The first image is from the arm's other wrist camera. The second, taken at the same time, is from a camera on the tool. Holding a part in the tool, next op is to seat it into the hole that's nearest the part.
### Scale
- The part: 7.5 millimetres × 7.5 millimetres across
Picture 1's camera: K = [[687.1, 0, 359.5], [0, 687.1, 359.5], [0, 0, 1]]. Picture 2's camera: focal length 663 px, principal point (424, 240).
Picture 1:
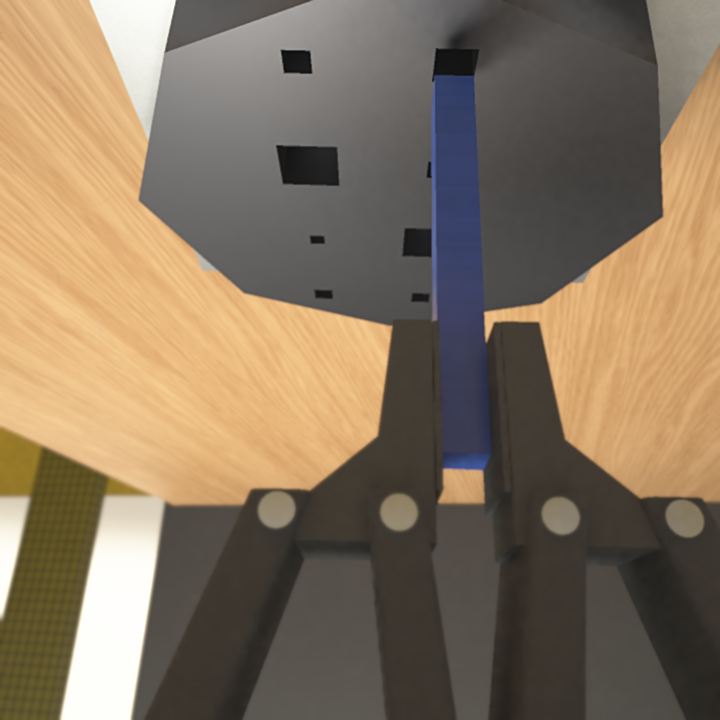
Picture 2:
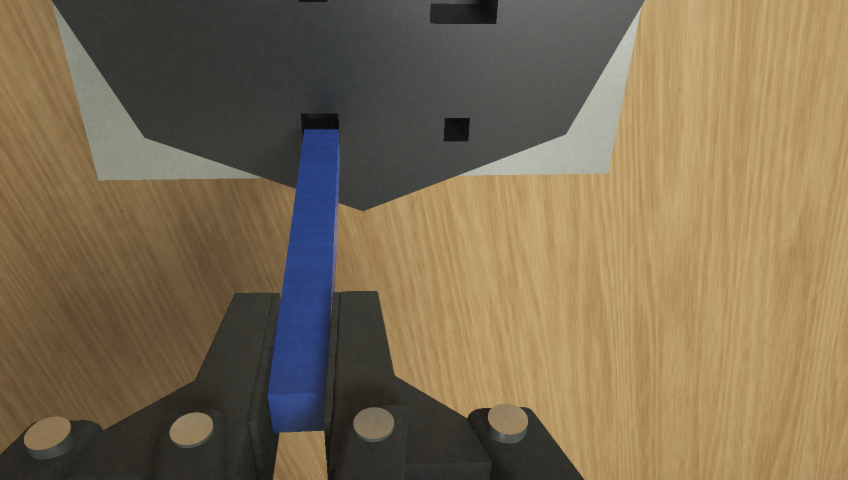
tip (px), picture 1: (452, 91)
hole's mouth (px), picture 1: (454, 66)
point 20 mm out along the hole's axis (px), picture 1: (456, 144)
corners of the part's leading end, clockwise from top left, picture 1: (434, 75), (474, 76), (468, 106), (431, 105)
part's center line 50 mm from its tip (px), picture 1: (457, 311)
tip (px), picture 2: (322, 144)
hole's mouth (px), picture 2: (320, 130)
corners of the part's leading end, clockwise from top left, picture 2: (304, 129), (338, 129), (339, 159), (306, 159)
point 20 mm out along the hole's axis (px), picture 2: (316, 169)
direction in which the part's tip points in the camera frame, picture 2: [-0.09, -0.58, 0.81]
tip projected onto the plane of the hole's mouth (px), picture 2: (323, 132)
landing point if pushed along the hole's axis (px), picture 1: (451, 64)
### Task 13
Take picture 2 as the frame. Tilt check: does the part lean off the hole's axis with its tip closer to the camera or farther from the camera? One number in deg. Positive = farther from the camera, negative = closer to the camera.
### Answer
-3.0
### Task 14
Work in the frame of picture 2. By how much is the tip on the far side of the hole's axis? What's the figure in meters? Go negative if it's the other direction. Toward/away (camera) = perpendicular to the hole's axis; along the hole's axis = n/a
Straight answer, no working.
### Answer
0.0002
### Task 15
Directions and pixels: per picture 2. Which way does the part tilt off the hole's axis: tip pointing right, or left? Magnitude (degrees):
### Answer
left, 0.3°
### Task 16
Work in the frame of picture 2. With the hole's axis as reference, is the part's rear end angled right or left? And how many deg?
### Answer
right, 0.3°
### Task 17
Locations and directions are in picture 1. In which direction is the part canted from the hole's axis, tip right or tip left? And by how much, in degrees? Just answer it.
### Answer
left, 0.5°
